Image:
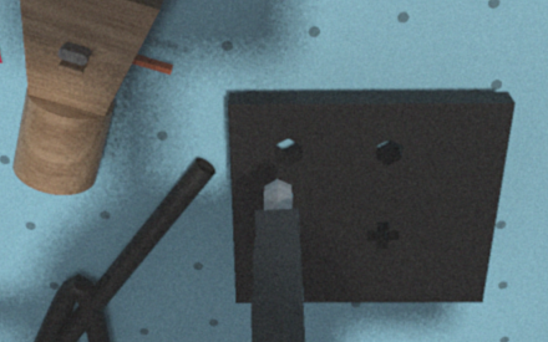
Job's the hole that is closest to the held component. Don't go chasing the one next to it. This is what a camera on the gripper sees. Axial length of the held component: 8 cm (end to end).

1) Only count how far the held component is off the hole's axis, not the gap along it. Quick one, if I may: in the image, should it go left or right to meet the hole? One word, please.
right
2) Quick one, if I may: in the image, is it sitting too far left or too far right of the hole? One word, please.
left
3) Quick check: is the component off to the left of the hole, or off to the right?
It's off to the left.
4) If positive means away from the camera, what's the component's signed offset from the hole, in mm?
-3.0 mm
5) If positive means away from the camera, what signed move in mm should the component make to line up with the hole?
+3.0 mm
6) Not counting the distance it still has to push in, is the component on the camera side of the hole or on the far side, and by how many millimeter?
On the camera side, 3.0 mm.
